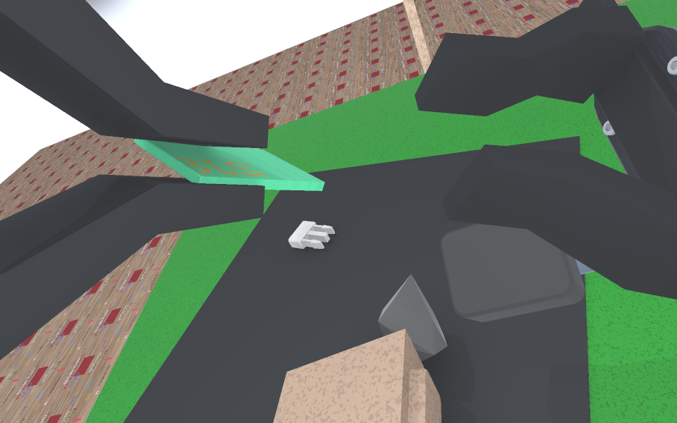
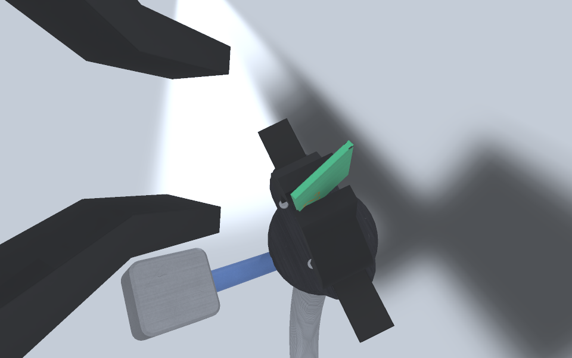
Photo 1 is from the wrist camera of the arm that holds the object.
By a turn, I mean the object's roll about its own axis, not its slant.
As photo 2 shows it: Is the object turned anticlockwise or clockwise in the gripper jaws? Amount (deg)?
Anticlockwise, 18°
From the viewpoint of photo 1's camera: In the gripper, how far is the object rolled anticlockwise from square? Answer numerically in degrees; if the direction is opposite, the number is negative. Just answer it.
-18
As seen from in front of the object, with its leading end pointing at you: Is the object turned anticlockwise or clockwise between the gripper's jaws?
Anticlockwise
